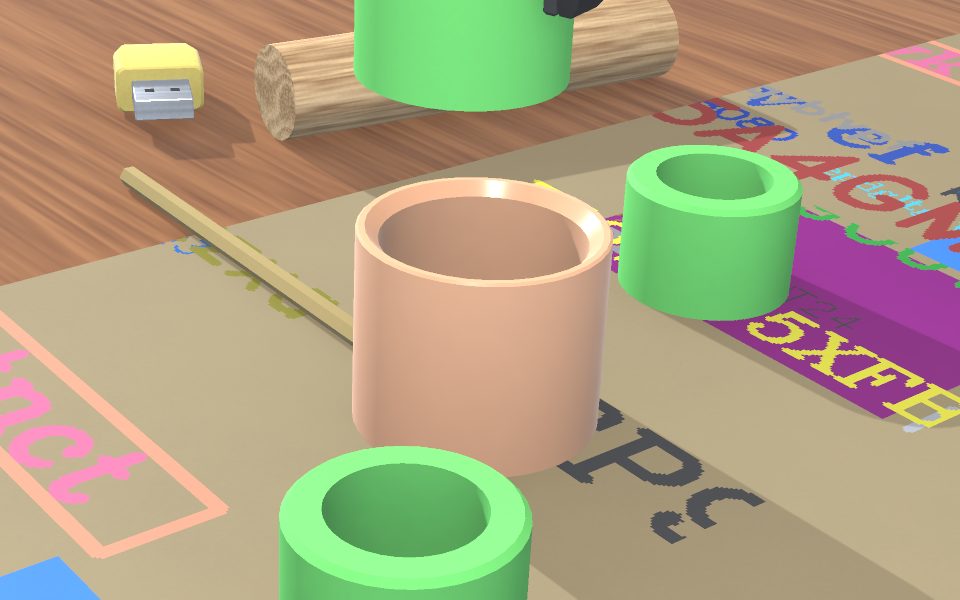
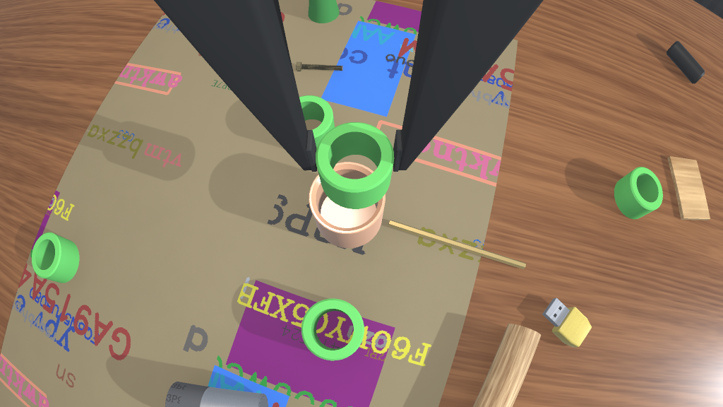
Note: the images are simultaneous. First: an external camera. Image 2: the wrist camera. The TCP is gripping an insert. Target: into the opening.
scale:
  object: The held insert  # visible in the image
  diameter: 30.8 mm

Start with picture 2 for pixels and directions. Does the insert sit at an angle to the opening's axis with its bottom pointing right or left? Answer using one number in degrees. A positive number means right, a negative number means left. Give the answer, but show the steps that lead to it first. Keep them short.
Bottom at [355, 175]
20 mm back along its center line: [354, 155]
If it were straight, that would be at [354, 155]
The difference has a component of 0.0 px left
At about 2.57 px/mm, that's 0.0 / 2.57 = 0.0 mm
Its top leans asin(0.0 / 20) = 0° that way
Answer: 0
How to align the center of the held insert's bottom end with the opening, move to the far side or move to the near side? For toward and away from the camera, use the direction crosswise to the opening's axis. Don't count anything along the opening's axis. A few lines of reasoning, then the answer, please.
Picture 2: bottom at [355, 175], opening at [346, 196]
Picture 1: bottom at [461, 72], opening at [484, 227]
Let g be the gap along the axis, d the offset away from picture 2's camera, and s the offset to the right in picture 2
s ≈ 4.6 mm
In picture 2 it looks 8.6 mm out along the axis: 0.35 g + 0.94 d - 0.03 s = 8.6
In picture 1 it looks 21.8 mm out along the axis: 0.91 g - 0.37 d + 0.19 s = 21.8
Solving: g = 23.3 mm, d = 0.6 mm
Answer: near side
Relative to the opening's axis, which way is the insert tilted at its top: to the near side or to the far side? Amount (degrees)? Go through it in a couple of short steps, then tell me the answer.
If it were straight, the insert would be seen about 23° from end-on
It's seen about 23° from end-on
Its top leans 23 - 23 = 0°
Answer: 0°
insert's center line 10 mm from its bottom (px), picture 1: [464, 4]
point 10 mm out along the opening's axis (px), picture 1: [487, 164]
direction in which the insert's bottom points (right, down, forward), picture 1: [-0.05, 0.89, 0.45]
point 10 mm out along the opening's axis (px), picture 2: [346, 188]
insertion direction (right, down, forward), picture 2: [0.00, 0.33, 0.94]
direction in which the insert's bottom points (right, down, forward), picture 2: [0.00, 0.33, 0.94]
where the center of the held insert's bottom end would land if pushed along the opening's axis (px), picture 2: [356, 194]
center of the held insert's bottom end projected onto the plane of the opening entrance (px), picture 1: [455, 221]
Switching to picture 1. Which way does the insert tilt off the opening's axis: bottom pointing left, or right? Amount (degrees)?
0°
